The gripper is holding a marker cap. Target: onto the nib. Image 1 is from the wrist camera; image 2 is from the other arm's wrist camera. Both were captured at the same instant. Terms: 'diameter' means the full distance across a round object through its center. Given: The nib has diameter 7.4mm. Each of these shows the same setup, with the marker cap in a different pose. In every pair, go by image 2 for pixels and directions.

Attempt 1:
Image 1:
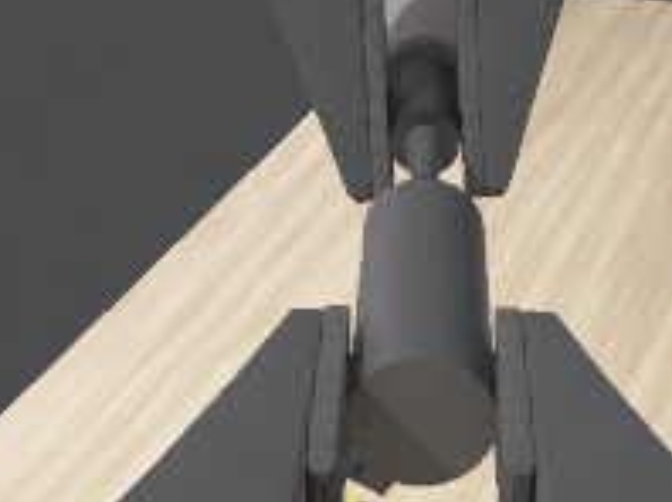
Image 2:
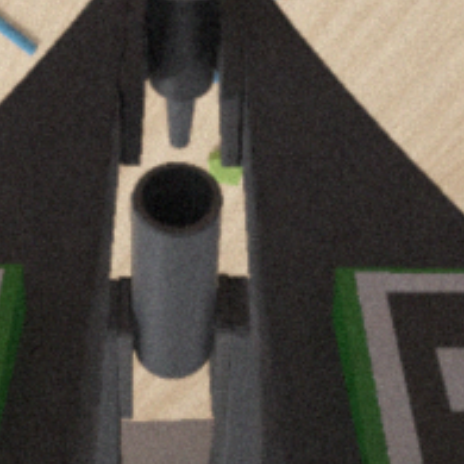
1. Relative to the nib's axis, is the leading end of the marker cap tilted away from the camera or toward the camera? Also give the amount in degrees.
0°
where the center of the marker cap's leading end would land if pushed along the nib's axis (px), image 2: (179, 140)

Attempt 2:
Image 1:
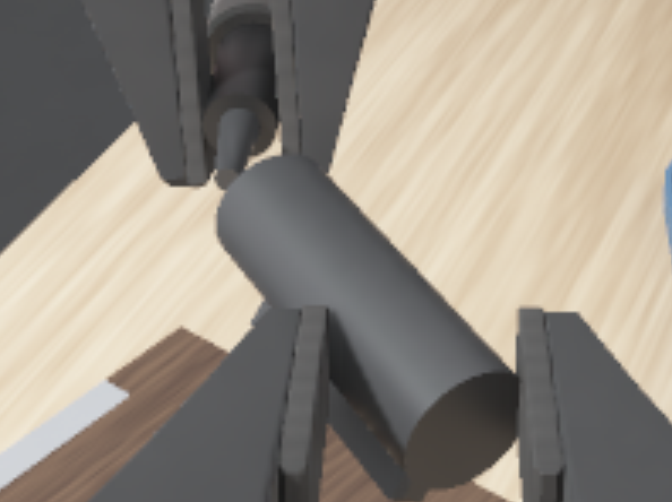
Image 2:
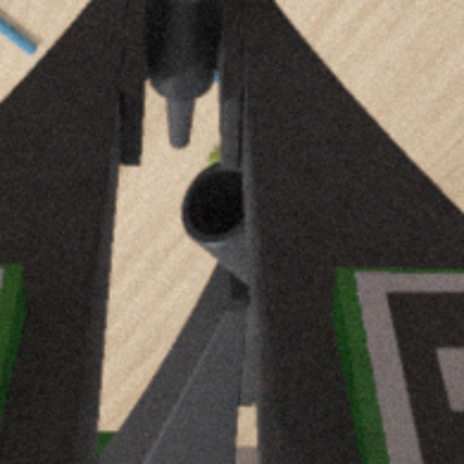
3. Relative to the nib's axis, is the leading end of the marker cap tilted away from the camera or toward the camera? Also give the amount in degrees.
10° toward
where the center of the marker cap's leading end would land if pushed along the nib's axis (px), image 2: (223, 154)

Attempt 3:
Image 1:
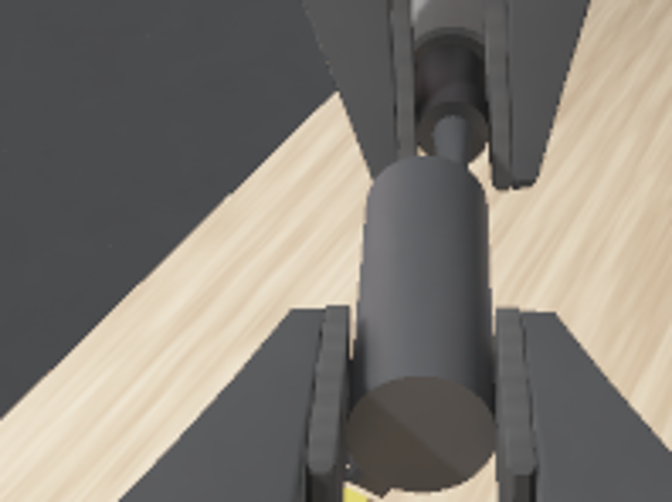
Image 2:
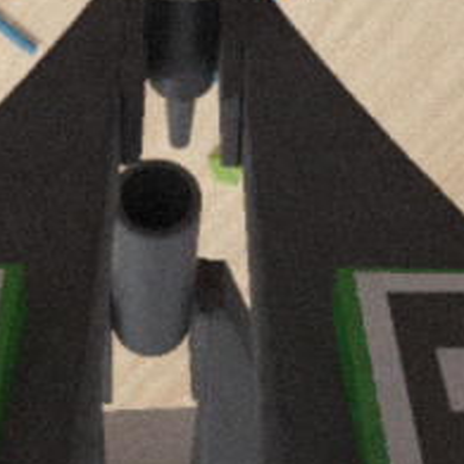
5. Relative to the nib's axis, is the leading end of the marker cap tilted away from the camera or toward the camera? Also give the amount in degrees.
7° toward
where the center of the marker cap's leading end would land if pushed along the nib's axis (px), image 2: (156, 148)

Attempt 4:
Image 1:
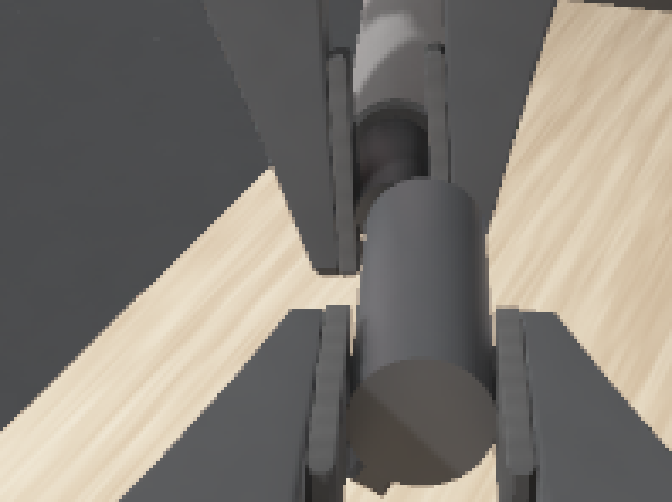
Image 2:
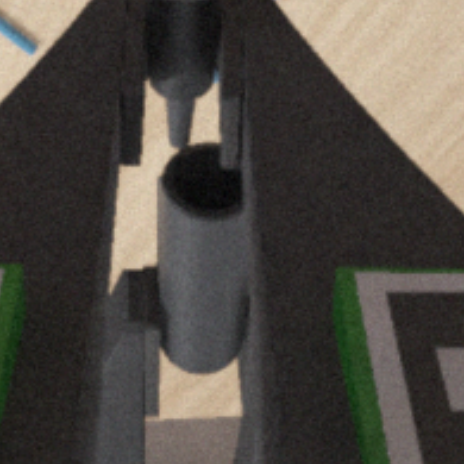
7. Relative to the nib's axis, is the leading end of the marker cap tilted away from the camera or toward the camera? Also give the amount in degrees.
0°
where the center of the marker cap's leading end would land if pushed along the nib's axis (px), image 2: (211, 169)

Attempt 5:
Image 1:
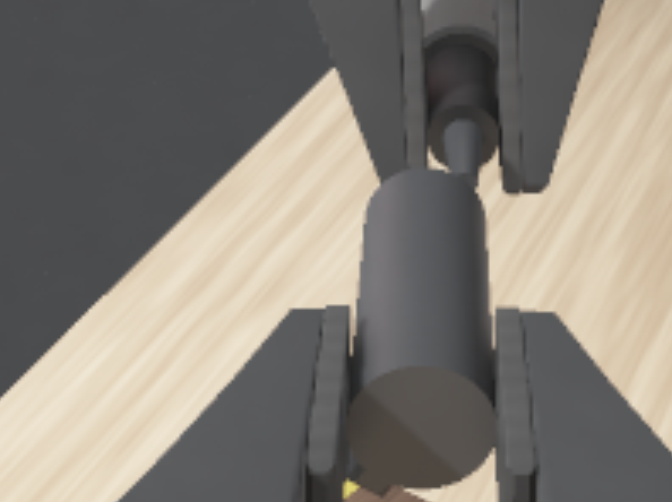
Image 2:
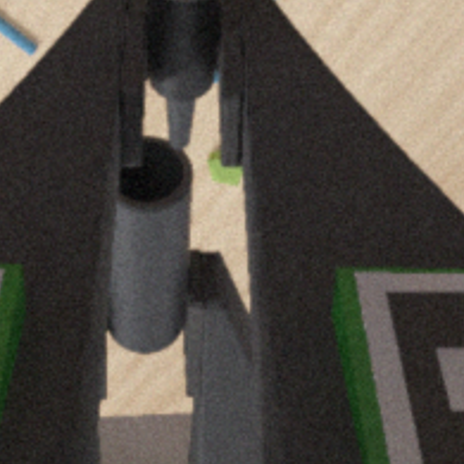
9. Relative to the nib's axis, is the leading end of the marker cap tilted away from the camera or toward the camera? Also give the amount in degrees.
2° toward
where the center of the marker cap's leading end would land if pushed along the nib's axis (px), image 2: (147, 136)

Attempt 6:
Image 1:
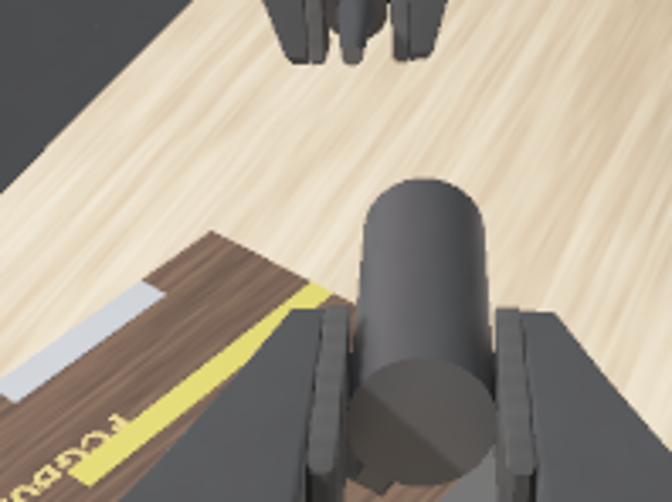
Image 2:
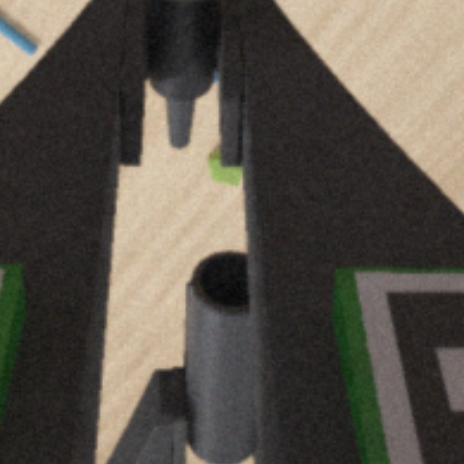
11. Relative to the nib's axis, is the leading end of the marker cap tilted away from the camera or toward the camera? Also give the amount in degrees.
8° away
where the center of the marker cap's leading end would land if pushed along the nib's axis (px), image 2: (245, 127)
